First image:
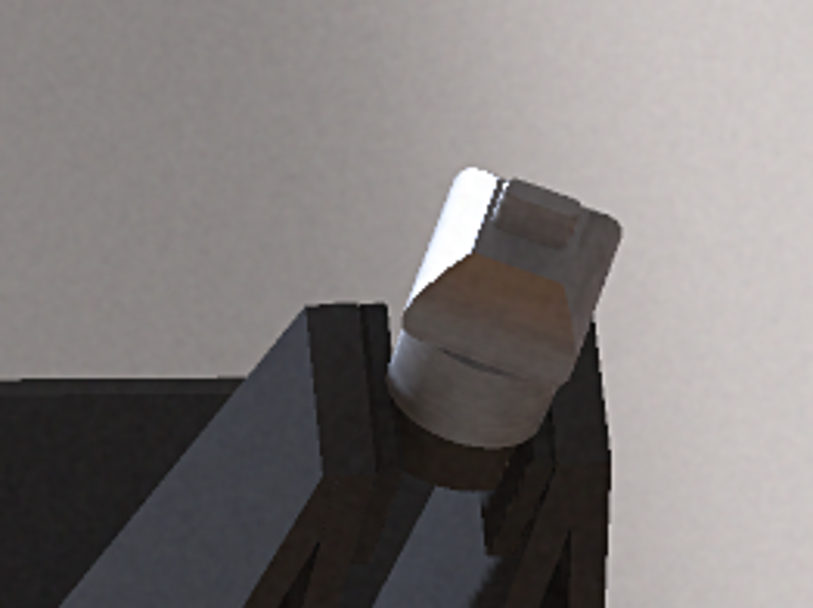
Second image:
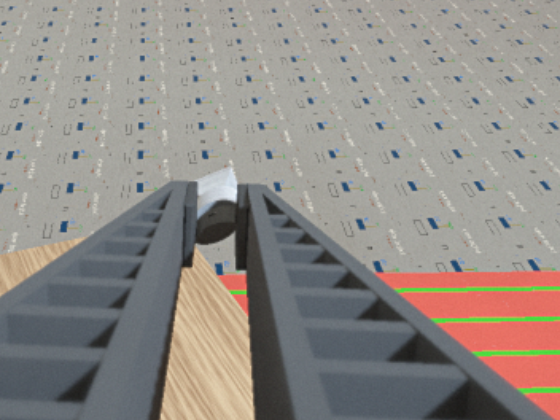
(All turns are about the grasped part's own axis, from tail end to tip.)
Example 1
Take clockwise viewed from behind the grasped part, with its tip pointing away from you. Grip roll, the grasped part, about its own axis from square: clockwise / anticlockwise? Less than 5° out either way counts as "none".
Anticlockwise
